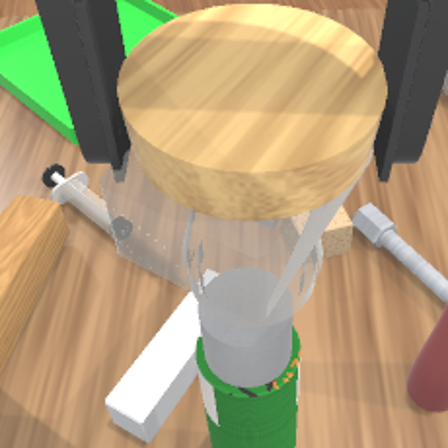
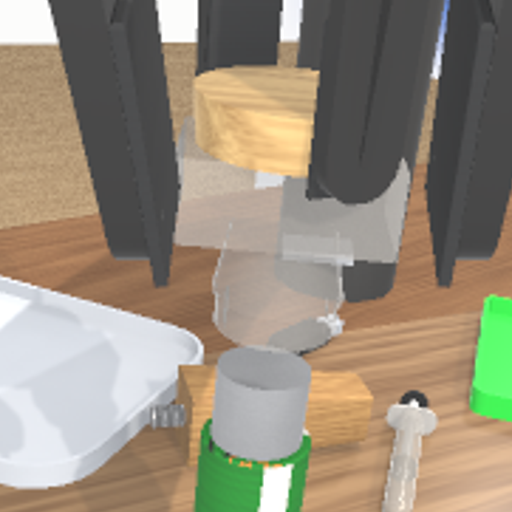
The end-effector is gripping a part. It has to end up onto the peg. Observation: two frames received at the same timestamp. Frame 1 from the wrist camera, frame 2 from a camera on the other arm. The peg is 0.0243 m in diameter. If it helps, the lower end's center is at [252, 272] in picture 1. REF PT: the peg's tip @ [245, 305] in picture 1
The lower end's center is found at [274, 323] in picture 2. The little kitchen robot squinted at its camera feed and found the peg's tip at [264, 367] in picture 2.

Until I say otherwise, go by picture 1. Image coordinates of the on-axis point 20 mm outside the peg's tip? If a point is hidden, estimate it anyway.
[242, 255]
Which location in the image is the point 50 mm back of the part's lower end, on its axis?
[252, 110]
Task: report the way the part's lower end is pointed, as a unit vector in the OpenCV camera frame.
[0.00, 0.65, 0.76]
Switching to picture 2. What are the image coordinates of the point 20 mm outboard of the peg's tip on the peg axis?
[273, 295]
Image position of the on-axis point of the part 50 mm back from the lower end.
[294, 124]
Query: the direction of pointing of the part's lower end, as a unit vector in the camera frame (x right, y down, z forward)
[-0.10, 0.88, 0.47]
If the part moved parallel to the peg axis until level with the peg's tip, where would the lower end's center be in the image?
[268, 370]
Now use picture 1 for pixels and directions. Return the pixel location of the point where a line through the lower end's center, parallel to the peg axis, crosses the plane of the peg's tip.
[253, 305]
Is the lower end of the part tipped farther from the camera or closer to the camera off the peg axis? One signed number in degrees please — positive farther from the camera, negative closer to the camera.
2.5
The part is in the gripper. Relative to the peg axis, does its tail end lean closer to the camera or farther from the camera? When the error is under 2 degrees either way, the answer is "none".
Closer
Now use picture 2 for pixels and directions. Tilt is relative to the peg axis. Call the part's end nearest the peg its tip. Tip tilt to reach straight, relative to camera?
2.6° toward the camera.
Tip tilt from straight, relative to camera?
2.6° away from the camera.
